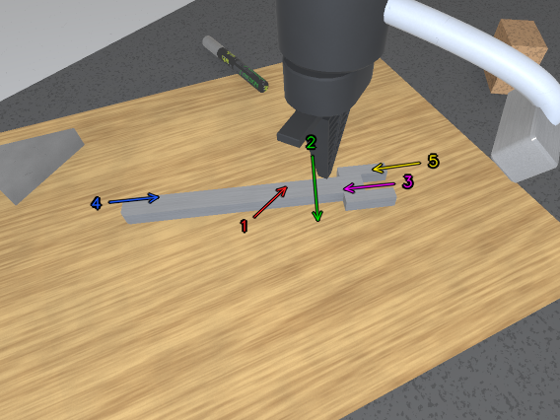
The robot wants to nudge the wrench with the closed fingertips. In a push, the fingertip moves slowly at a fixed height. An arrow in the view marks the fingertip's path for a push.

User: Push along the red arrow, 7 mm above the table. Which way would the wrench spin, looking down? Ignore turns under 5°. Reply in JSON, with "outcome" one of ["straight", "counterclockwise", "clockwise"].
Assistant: {"outcome": "straight"}
